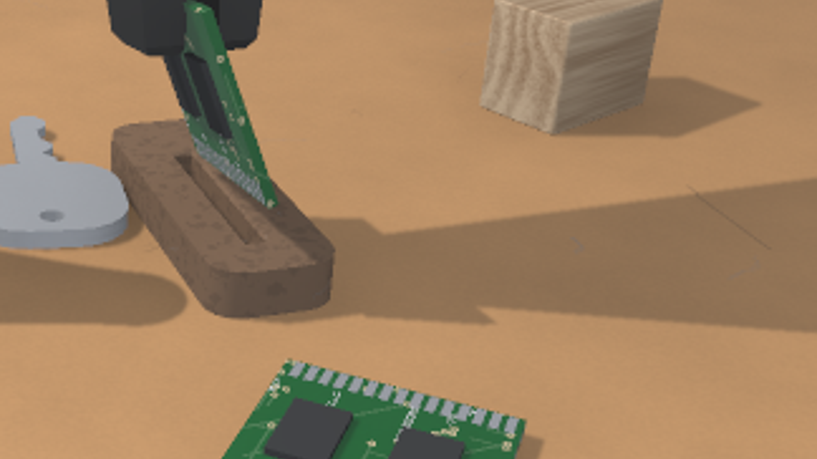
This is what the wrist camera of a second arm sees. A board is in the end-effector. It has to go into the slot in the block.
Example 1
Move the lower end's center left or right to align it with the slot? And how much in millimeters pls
Left, 3 mm
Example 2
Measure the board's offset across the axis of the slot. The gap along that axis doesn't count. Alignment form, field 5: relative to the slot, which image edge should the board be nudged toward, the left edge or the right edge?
Left edge
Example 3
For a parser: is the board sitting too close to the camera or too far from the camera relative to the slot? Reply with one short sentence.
It is too close to the camera.
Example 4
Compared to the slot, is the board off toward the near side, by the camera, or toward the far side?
Toward the near side, 7 mm.
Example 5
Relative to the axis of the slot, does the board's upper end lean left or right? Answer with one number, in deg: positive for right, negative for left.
-21
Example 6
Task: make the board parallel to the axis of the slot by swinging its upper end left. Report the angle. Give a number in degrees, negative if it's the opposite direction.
-21
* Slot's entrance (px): [217, 194]
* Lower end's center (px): [235, 178]
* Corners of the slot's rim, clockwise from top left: [174, 153], [191, 151], [267, 240], [247, 242]
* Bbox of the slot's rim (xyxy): [174, 151, 267, 242]
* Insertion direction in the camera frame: [-0.02, 0.91, 0.42]
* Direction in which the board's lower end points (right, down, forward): [0.34, 0.88, 0.34]
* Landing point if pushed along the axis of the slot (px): [233, 214]
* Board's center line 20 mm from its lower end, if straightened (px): [244, 53]
